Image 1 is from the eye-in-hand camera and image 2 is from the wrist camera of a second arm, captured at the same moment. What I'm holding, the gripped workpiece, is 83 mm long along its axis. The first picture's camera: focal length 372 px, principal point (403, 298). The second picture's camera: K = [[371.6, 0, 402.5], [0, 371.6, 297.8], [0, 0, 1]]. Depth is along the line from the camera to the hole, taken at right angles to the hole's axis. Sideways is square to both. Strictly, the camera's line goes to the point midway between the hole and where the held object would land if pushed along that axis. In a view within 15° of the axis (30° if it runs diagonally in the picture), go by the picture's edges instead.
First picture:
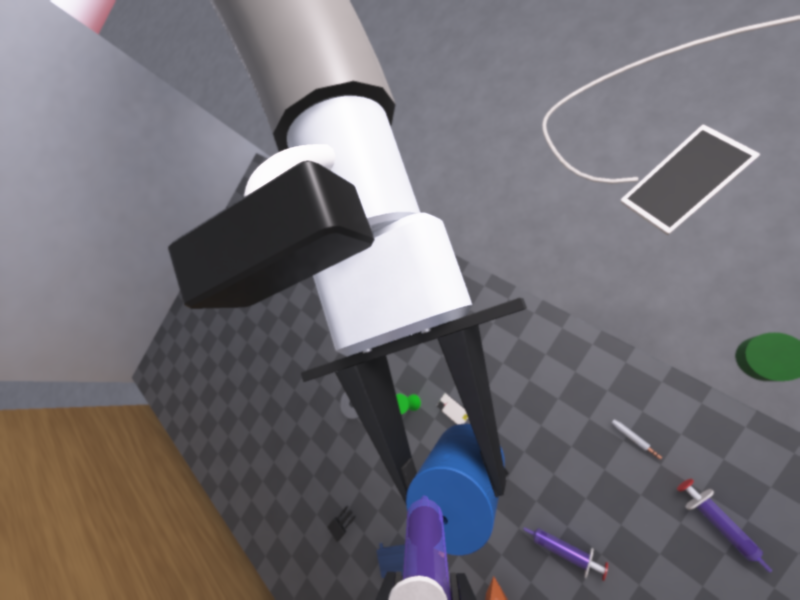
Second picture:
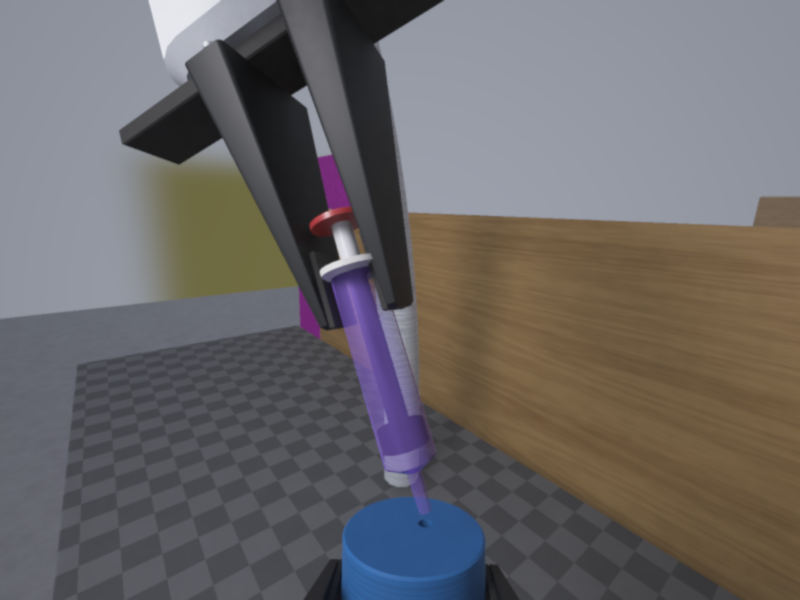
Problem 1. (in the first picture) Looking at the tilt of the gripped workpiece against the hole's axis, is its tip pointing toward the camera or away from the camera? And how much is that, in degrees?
Away, 10 degrees
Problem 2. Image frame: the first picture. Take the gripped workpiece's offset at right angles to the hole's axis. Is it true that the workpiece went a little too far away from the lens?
No
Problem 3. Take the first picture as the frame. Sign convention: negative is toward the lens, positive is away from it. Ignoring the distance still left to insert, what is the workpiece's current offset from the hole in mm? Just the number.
-12.8
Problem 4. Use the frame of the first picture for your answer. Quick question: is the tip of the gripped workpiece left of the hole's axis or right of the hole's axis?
Left
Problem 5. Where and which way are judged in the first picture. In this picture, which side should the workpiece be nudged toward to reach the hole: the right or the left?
It should be nudged toward the right.
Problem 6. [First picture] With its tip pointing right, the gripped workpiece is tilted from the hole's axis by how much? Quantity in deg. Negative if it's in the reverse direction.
-15
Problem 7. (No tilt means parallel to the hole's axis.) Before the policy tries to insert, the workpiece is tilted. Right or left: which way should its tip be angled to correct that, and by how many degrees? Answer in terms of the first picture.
Right, 15 degrees
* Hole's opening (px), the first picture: (443, 520)
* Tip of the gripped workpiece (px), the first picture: (424, 499)
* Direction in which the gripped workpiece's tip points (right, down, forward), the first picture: [0.05, 0.01, 1.00]
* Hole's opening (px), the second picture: (425, 523)
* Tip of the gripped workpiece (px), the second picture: (425, 510)
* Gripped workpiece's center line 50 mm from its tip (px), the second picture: (372, 329)
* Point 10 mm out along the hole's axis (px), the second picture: (425, 490)
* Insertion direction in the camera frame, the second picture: [-0.01, 1.00, -0.05]
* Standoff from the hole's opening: 12.4 mm
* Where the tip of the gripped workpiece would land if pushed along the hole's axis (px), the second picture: (425, 559)
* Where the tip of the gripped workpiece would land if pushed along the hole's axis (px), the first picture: (432, 484)
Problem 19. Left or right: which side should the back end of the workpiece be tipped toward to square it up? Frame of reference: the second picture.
Right
